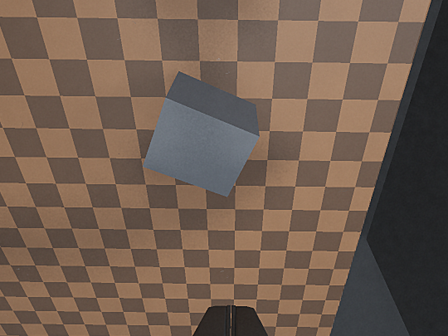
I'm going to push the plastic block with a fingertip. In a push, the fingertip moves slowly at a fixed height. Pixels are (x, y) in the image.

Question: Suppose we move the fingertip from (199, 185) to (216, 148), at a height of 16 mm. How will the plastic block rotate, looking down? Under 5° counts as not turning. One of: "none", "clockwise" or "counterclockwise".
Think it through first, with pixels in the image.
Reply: In the image, it goes mostly up.
The center of mass is at (202, 133). Projected to the push's height, it's at (204, 126).
The push's line passes right of the center of mass.
Pushing up, right of the center of mass, turns it counterclockwise.
Answer: counterclockwise
